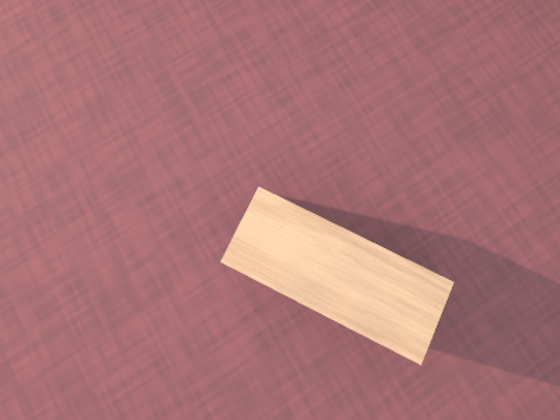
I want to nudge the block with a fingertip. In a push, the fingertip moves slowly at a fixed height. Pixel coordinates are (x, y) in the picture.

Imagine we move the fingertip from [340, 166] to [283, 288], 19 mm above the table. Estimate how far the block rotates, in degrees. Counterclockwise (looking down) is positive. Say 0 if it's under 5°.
53
